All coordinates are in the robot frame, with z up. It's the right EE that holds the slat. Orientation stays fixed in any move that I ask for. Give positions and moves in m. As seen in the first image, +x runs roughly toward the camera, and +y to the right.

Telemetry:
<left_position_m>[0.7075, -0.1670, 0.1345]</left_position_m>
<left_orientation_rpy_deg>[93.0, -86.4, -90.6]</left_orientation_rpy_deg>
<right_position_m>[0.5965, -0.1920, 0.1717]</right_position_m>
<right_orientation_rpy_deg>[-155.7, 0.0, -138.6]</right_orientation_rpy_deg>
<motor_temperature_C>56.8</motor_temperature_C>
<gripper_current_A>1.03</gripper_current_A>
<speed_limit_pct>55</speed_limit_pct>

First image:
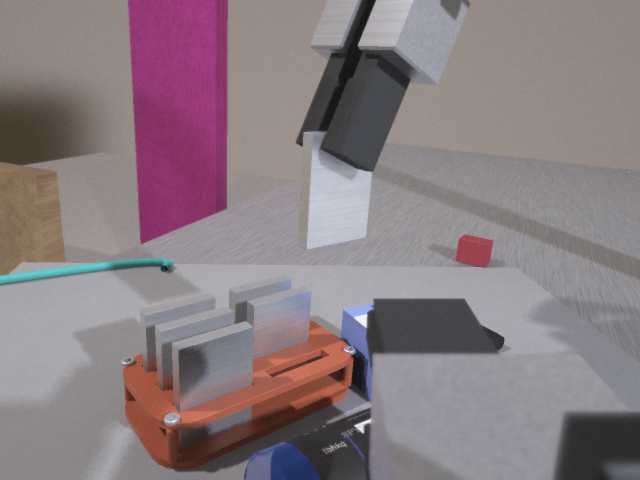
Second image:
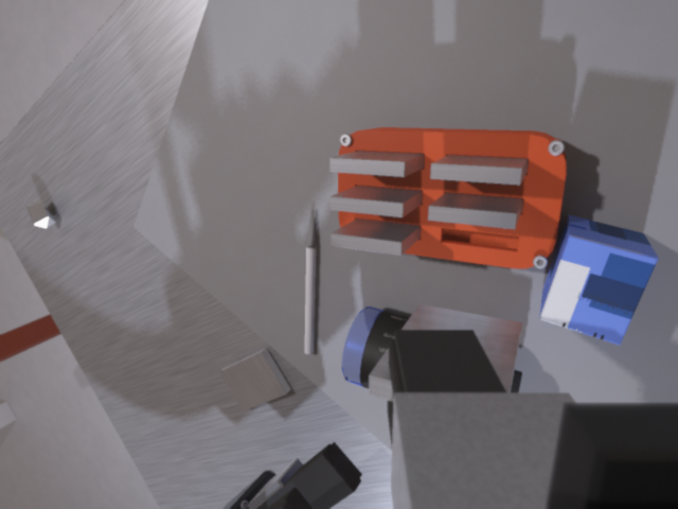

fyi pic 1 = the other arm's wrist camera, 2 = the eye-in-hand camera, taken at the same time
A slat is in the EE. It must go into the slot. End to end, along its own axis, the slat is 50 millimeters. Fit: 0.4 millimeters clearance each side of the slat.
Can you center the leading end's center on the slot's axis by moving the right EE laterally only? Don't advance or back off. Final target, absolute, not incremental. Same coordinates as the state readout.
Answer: [0.5937, -0.2053, 0.1717]
